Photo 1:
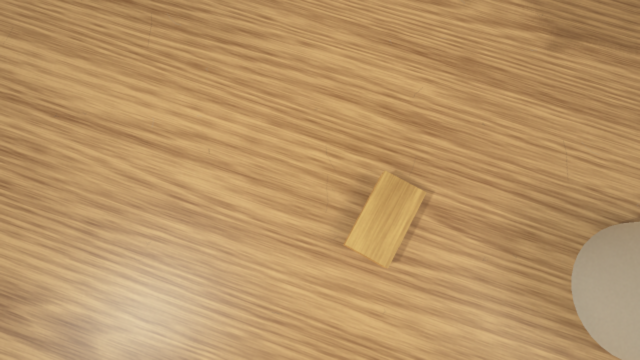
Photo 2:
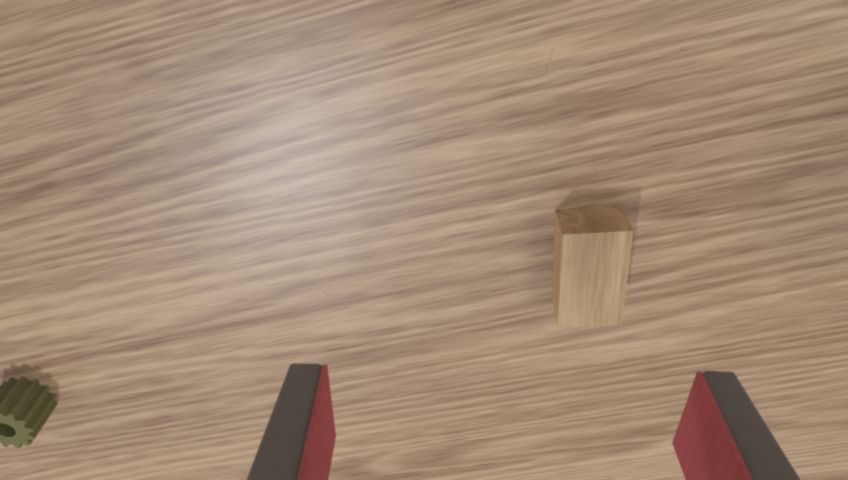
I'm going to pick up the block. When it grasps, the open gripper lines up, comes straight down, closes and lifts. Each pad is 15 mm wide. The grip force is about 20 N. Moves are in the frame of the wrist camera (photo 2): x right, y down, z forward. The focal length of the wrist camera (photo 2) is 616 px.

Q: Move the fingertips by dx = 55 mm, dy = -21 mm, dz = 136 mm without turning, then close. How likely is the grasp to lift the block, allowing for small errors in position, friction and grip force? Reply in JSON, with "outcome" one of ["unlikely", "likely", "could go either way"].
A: {"outcome": "likely"}

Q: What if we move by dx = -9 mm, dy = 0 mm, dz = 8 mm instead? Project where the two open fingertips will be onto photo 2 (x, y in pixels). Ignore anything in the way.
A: [280, 387] and [600, 393]

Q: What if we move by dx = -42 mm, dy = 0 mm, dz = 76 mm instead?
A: [217, 325] and [403, 329]

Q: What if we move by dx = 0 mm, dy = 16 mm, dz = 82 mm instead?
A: [376, 380] and [556, 384]
